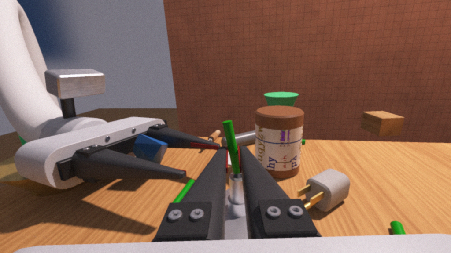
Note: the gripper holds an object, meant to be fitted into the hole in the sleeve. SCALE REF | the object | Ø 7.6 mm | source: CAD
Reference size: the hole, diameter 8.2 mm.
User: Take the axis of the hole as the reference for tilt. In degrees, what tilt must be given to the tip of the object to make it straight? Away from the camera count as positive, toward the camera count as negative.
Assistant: +5°
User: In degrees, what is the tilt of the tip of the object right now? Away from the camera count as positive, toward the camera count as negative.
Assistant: -5°
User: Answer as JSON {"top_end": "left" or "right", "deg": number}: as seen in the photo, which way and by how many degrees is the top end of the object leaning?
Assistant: {"top_end": "left", "deg": 9}
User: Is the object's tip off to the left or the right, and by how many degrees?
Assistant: The right, 9°
